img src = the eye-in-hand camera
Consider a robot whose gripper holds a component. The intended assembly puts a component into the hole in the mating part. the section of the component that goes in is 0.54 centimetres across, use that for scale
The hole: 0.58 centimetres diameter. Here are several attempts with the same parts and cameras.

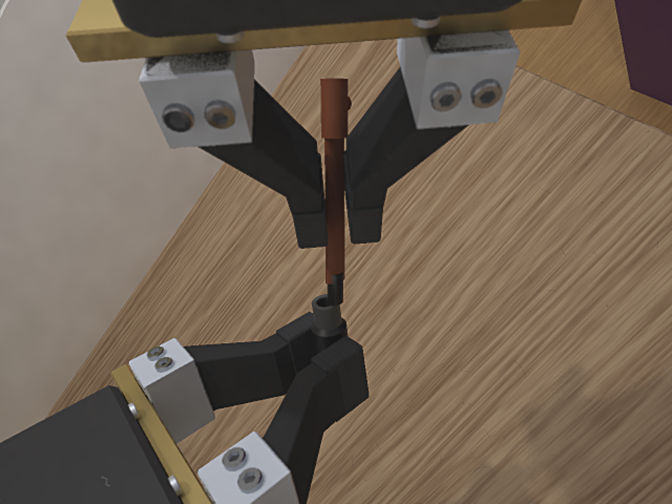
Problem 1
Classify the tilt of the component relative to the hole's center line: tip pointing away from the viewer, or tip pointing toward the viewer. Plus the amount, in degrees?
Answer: Toward, 8°
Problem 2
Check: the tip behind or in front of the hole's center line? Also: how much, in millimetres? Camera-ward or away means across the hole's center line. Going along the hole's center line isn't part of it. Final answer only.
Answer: In front, 3.2 mm
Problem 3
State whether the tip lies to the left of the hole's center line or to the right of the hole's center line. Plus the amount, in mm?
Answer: Right, 3.3 mm
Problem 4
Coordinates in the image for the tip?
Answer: (335, 301)

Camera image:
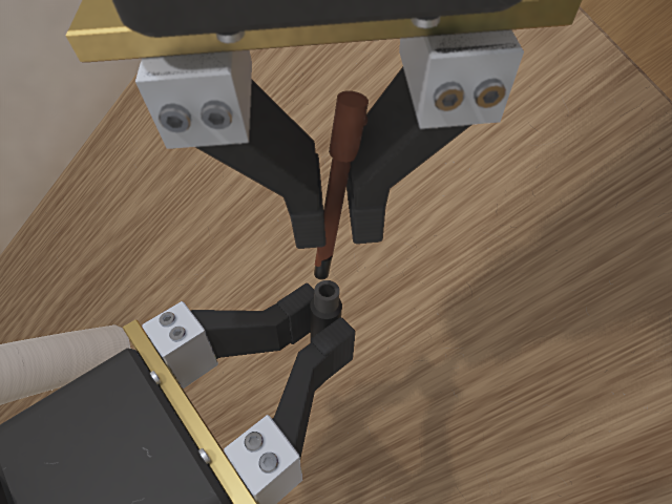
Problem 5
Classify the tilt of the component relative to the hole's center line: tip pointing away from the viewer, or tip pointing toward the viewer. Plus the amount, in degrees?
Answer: 0°
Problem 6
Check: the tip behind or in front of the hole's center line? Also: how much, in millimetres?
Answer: Behind, 0.4 mm
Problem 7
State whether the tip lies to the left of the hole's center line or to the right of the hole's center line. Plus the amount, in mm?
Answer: Left, 2.4 mm
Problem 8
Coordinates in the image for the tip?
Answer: (321, 274)

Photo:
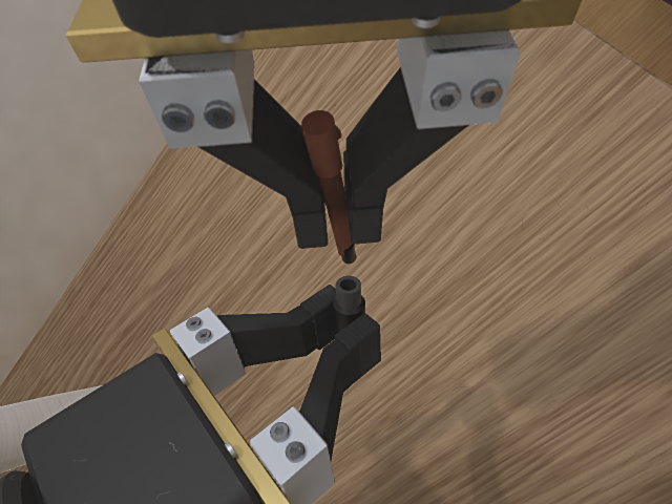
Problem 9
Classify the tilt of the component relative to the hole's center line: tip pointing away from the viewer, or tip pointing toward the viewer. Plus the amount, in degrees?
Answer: Away, 21°
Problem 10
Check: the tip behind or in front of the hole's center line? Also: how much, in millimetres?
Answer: Behind, 4.4 mm
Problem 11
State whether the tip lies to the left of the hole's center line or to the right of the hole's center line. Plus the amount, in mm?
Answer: Right, 0.8 mm
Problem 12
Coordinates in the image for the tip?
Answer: (349, 257)

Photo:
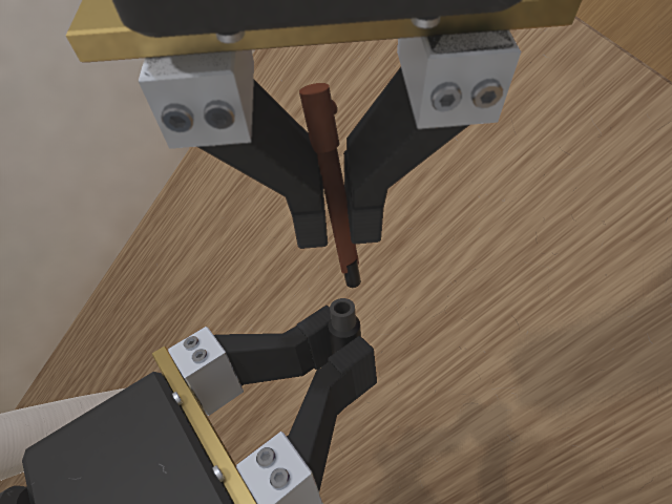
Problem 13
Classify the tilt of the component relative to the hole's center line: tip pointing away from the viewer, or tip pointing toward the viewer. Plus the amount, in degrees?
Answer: Toward, 1°
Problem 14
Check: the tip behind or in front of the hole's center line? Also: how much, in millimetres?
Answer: In front, 1.6 mm
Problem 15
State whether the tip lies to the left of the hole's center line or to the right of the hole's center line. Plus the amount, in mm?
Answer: Right, 4.9 mm
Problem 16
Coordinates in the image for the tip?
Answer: (353, 282)

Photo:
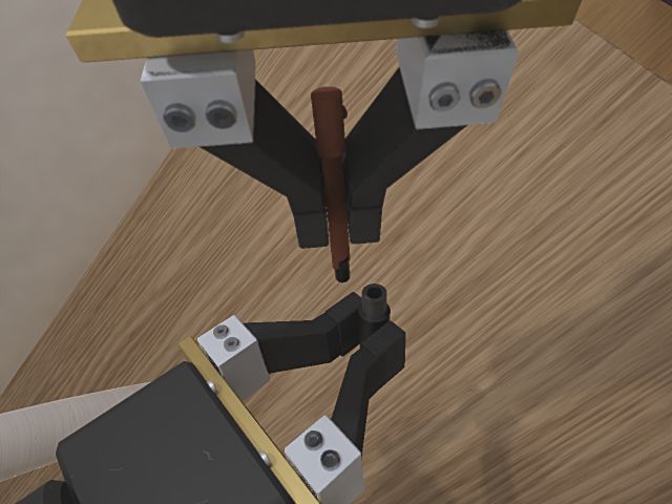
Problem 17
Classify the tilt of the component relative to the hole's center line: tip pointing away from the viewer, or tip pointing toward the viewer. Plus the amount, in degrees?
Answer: Away, 5°
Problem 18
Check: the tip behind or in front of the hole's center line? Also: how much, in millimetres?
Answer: In front, 3.1 mm
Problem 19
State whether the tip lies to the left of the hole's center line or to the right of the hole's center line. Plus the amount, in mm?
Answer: Left, 11.4 mm
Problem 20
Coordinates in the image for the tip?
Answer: (342, 277)

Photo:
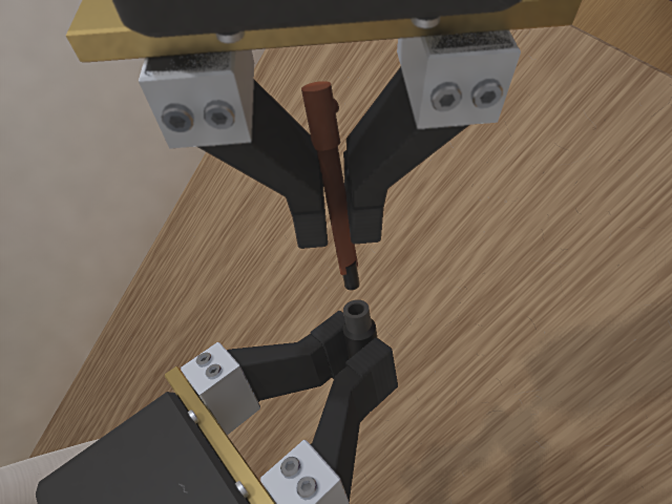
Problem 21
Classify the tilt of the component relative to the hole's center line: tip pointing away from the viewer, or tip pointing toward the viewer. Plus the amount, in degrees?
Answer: 0°
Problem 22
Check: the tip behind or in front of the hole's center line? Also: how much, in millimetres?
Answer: In front, 0.1 mm
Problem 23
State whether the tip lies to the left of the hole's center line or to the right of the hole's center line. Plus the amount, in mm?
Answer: Right, 0.2 mm
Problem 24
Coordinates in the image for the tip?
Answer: (352, 285)
